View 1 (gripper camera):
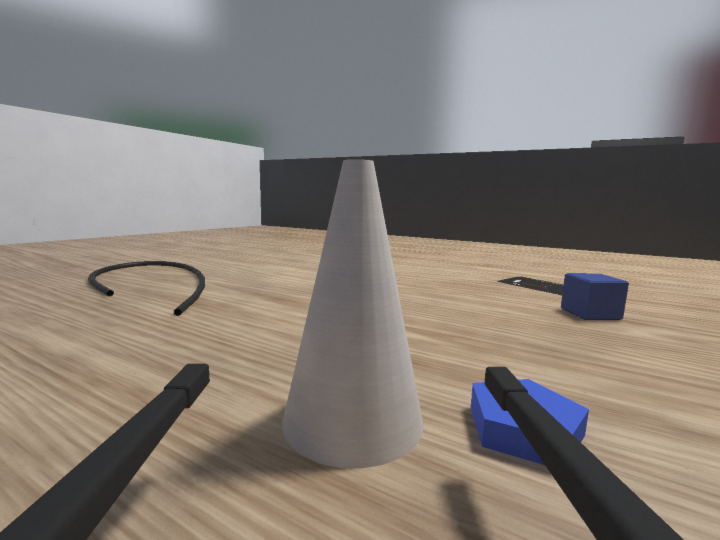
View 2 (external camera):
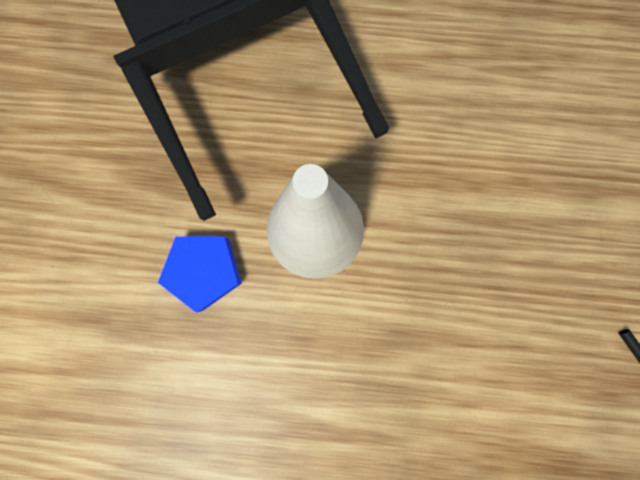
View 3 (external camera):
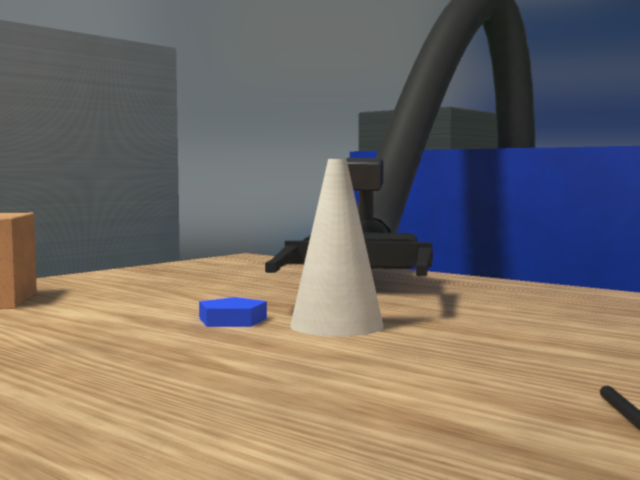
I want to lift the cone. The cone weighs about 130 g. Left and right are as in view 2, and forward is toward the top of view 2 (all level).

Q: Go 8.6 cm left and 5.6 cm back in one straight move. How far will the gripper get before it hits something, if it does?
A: About 4.4 cm
